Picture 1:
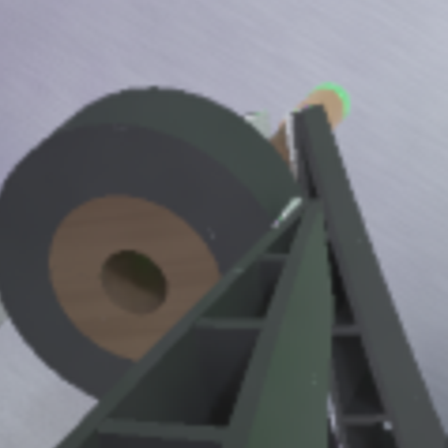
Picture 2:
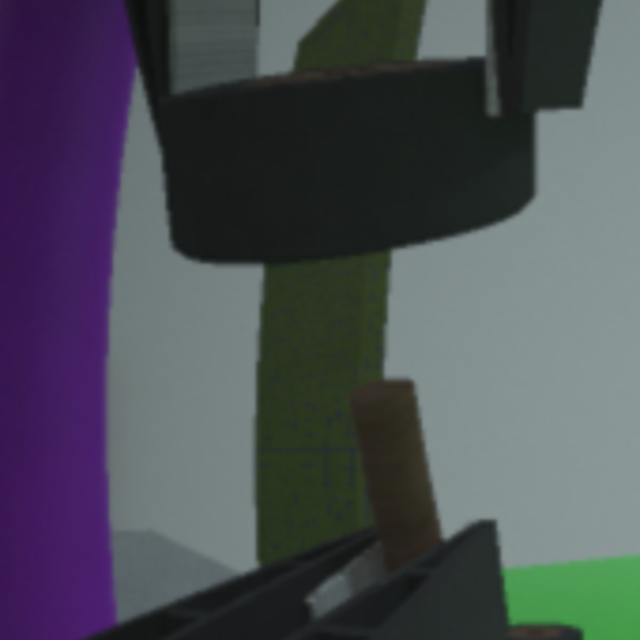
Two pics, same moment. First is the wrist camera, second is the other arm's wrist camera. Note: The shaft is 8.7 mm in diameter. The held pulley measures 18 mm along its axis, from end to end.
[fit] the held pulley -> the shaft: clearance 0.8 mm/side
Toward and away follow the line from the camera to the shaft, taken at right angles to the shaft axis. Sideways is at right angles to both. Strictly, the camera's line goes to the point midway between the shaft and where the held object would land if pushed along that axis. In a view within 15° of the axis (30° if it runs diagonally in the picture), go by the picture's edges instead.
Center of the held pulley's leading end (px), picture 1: (168, 228)
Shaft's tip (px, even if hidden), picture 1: (237, 205)
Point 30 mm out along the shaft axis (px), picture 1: (176, 277)
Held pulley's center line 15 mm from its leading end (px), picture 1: (139, 274)
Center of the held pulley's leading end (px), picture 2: (352, 213)
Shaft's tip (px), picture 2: (381, 389)
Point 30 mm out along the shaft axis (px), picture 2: (352, 144)
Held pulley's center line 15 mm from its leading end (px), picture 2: (347, 92)
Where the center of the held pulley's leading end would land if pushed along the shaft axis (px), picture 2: (374, 378)
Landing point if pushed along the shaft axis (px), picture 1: (213, 183)

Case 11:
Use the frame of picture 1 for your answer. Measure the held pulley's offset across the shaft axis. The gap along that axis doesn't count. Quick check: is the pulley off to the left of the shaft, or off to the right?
It's off to the left.

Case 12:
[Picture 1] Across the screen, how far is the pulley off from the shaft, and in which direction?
4 mm to the left

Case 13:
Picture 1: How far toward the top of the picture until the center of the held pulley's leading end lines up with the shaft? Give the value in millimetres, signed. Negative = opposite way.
-4

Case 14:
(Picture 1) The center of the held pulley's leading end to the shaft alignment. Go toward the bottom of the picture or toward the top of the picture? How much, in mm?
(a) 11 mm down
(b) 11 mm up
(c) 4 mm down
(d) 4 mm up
c

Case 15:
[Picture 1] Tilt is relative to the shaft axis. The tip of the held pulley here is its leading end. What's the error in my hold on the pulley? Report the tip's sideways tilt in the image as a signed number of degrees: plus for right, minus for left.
-5°

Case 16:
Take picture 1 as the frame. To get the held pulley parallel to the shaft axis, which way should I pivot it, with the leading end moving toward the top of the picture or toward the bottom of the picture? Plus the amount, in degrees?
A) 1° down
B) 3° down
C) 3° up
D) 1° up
B

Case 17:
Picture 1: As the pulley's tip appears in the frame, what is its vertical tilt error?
Tip tilted up
